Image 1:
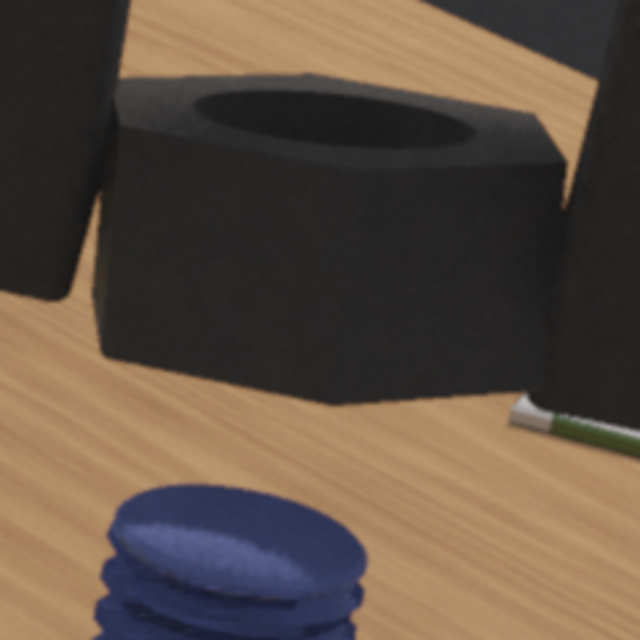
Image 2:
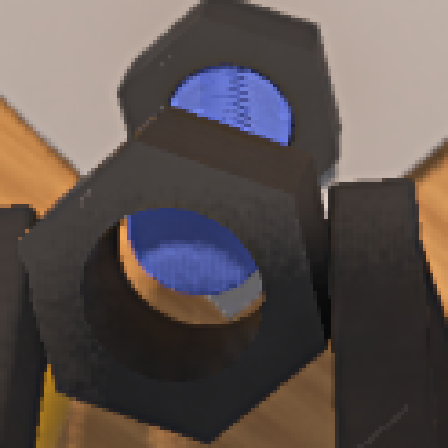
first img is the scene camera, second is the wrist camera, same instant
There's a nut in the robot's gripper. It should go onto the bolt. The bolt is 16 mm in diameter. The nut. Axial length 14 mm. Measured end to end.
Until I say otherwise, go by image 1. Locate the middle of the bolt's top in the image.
x=242, y=530

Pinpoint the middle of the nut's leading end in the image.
x=311, y=345

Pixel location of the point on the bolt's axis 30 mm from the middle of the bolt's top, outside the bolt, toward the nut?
x=333, y=45

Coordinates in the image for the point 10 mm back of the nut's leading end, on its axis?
x=328, y=179

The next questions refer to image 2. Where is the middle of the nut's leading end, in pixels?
x=202, y=245

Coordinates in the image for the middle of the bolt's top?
x=199, y=231

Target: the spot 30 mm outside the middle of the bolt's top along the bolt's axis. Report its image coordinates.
x=160, y=369

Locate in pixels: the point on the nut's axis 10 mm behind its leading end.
x=180, y=281

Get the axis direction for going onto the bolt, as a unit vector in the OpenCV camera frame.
[-0.03, -0.31, 0.95]

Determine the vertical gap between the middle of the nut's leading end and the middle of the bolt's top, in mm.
11.1 mm

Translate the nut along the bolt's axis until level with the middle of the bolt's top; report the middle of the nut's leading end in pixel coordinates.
x=214, y=202

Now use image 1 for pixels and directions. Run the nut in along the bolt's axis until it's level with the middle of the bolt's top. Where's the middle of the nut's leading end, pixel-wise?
x=278, y=518

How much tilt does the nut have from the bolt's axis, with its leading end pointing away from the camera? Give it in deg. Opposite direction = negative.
-5

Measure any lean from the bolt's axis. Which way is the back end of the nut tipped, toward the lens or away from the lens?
Away from the lens

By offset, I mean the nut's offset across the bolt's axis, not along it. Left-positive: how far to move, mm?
2.0 mm

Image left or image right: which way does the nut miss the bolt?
Image right

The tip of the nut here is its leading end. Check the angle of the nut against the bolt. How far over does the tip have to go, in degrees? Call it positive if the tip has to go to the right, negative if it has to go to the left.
-5°

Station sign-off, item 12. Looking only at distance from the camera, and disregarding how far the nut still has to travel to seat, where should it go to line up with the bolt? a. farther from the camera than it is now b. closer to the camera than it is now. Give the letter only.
b

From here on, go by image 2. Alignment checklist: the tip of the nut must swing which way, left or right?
left

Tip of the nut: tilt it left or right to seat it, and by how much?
Left by 6°
